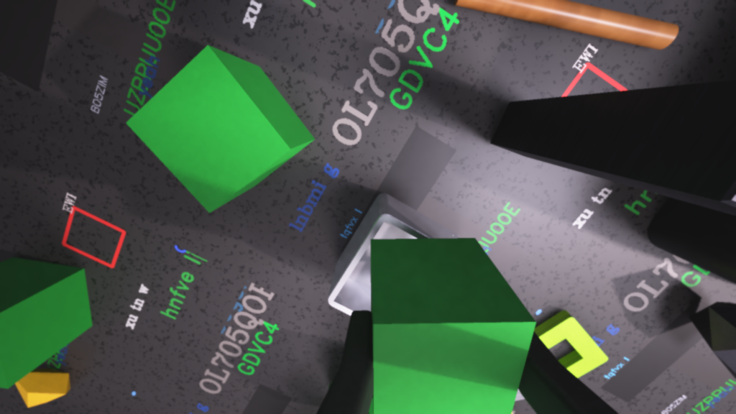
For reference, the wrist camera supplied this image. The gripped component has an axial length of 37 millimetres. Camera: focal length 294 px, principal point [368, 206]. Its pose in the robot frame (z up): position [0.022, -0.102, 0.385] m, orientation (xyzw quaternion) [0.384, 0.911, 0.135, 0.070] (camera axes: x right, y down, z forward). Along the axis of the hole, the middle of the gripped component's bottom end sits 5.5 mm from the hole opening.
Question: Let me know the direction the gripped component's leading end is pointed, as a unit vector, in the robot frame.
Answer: [-0.04, -0.08, -1.00]

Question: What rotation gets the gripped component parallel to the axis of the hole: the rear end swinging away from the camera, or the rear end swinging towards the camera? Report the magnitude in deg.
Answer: Towards, 5.2°

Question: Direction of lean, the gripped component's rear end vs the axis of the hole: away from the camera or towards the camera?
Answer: Away

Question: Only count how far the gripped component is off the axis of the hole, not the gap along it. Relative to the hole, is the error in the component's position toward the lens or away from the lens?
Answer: Toward the lens

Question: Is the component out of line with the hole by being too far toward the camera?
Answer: Yes

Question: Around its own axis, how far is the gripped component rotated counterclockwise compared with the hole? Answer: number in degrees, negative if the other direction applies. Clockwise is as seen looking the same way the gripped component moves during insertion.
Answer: 30.7

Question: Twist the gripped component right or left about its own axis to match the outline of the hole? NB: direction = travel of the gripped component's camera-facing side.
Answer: Right

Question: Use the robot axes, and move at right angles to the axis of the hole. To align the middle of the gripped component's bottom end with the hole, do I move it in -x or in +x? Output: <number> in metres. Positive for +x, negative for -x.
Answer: 0.008

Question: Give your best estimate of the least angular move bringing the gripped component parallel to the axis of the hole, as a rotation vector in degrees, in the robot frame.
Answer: [5, -2, 0]
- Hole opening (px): [402, 286]
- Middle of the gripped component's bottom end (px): [419, 281]
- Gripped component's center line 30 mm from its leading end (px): [440, 355]
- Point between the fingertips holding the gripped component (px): [432, 325]
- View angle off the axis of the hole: 32.9°
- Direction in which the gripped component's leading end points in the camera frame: [-0.01, -0.38, 0.92]
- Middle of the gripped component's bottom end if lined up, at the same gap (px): [403, 295]
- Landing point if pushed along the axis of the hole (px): [417, 273]
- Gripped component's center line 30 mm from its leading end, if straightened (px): [437, 347]
